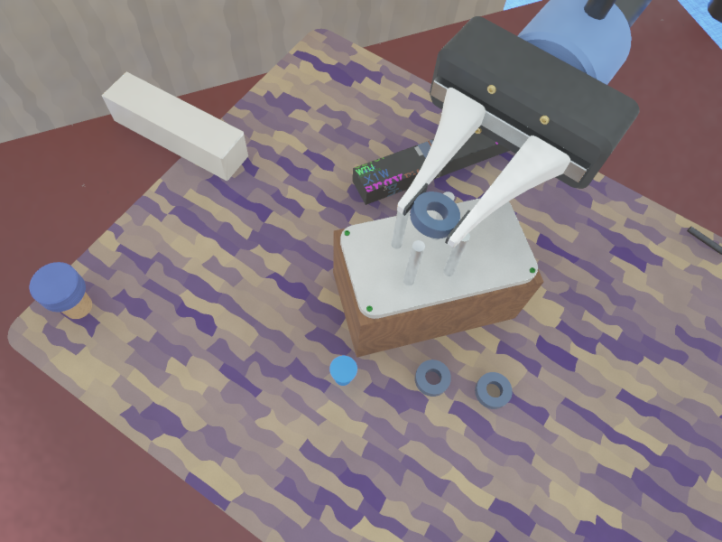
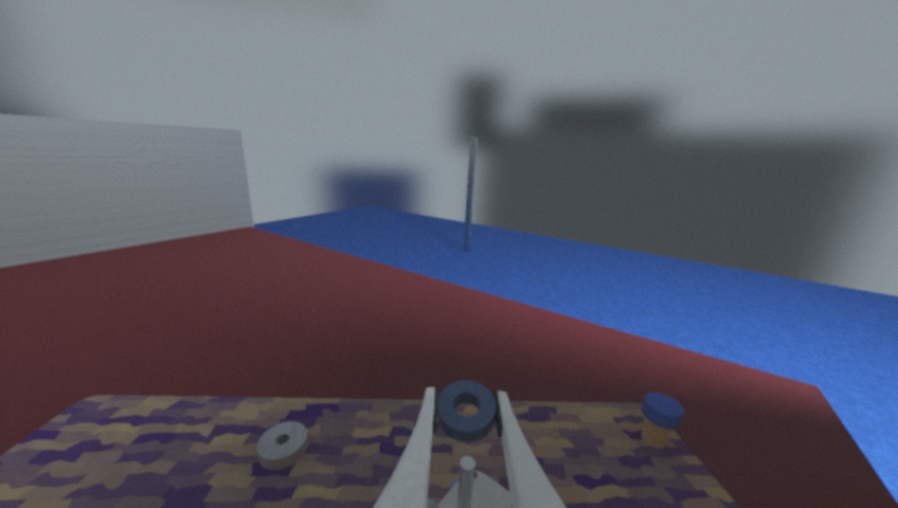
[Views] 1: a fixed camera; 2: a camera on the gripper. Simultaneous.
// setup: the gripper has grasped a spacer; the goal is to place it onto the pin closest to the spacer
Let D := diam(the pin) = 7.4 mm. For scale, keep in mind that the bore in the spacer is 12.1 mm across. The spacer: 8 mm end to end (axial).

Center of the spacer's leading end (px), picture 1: (432, 219)
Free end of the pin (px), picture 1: (418, 245)
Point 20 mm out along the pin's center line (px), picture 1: (423, 228)
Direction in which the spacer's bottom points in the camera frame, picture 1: [-0.22, 0.52, 0.82]
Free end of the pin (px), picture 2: (467, 462)
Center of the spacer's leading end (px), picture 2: (466, 415)
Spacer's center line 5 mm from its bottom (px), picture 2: (466, 407)
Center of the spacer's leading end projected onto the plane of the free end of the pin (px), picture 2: (462, 465)
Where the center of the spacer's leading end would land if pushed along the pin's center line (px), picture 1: (424, 246)

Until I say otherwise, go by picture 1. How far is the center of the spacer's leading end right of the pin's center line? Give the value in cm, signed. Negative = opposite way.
+0.3

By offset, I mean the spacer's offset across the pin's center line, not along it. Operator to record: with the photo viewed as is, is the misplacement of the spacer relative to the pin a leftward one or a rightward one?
Rightward

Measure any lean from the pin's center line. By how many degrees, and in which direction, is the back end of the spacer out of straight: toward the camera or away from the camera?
9.1°, away from the camera

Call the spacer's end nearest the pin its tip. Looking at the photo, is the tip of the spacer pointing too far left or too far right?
It's pointing too far left.

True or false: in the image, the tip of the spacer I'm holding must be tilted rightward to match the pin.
True

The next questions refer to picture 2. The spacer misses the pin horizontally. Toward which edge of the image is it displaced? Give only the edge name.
left

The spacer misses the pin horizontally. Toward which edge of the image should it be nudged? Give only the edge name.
right
